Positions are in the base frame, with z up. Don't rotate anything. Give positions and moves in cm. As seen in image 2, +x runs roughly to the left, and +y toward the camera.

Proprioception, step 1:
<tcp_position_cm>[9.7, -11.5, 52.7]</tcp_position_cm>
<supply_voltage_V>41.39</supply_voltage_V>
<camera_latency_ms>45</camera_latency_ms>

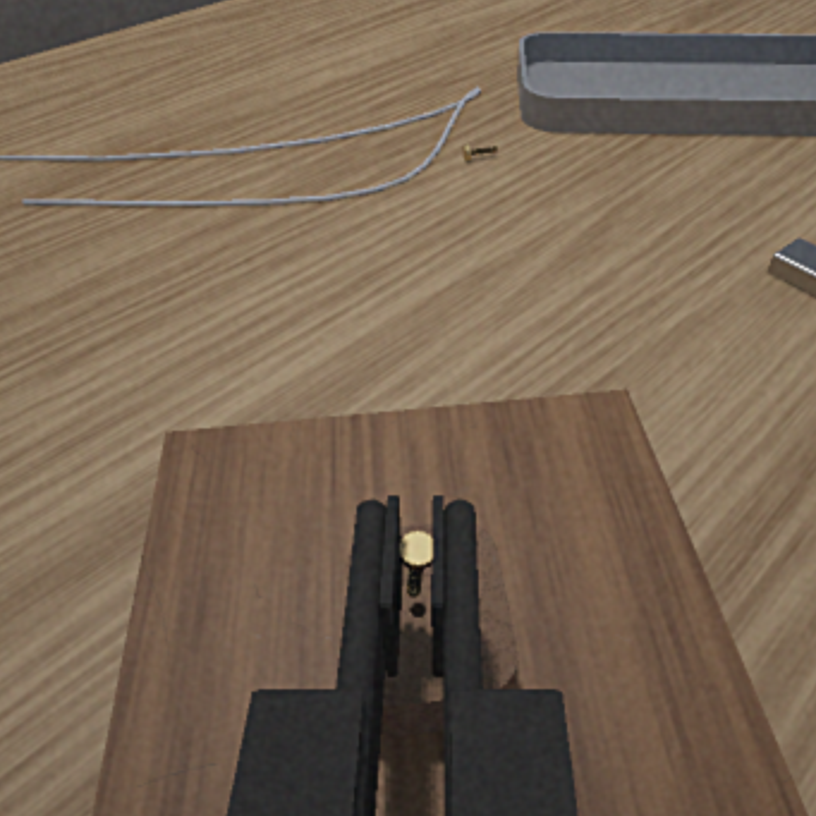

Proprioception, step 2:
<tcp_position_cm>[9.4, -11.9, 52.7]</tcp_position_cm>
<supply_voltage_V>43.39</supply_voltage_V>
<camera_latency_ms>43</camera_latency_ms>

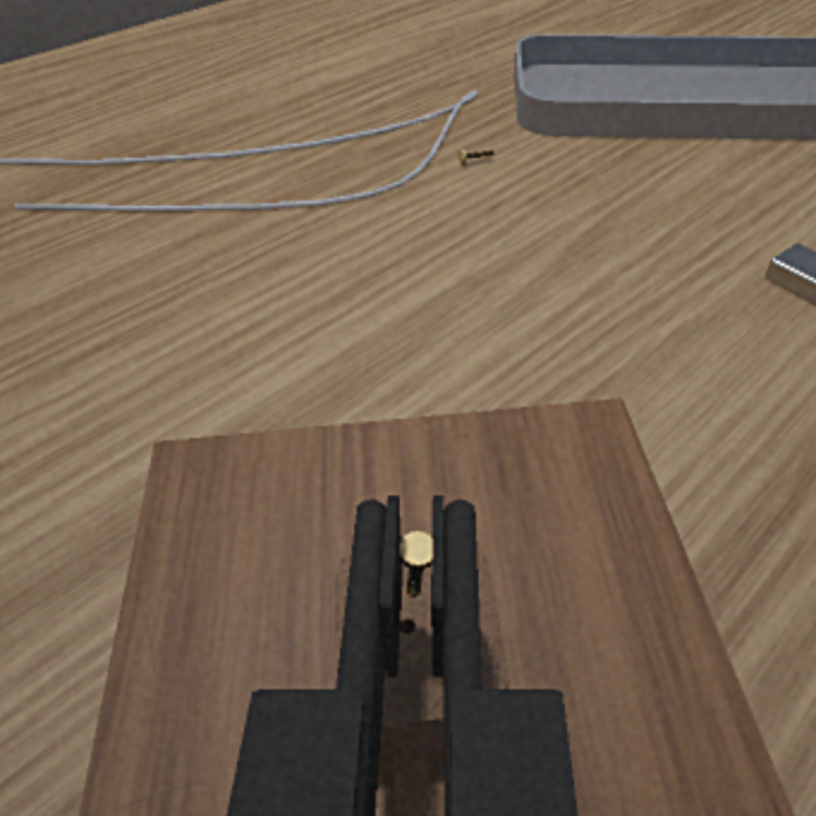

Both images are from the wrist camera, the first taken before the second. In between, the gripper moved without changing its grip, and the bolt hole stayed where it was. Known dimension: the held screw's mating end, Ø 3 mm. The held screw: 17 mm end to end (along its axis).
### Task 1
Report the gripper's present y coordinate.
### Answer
-11.9 cm

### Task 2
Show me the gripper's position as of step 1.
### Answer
[9.7, -11.5, 52.7]

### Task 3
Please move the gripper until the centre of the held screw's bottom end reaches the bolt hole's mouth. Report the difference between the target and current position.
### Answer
[0.2, 0.2, -1.0]

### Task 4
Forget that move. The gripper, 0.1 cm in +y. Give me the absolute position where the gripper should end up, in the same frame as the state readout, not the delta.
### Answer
[9.4, -11.8, 52.7]
